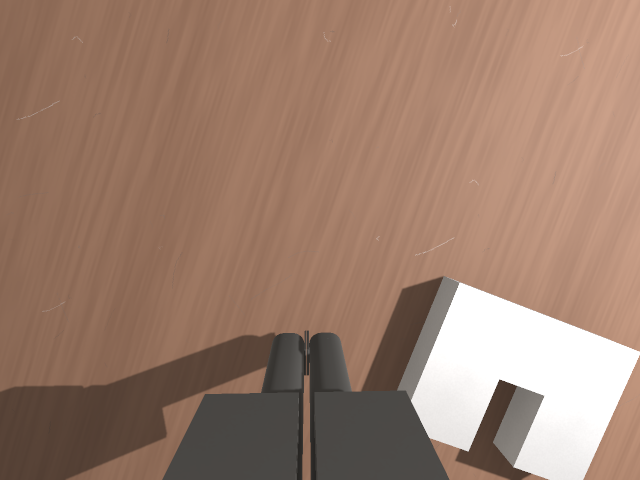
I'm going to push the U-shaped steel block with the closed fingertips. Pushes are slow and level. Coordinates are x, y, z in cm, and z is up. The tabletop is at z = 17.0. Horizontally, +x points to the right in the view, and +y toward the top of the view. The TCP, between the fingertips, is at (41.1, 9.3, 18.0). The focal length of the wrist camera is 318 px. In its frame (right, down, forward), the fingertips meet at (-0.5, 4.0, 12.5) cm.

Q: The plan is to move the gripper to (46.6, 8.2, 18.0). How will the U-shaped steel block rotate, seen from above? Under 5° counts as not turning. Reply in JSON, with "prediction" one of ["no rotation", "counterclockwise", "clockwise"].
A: {"prediction": "no rotation"}

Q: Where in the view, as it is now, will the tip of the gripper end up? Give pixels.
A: (445, 365)

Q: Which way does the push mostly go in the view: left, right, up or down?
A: right

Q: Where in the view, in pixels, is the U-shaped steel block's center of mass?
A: (511, 375)

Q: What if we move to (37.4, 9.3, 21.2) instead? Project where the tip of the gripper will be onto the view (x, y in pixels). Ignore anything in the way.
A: (180, 388)

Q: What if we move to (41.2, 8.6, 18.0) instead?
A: (311, 357)

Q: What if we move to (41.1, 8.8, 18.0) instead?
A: (306, 354)

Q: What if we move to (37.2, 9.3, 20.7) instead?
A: (179, 380)

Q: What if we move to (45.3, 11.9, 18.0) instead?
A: (414, 276)
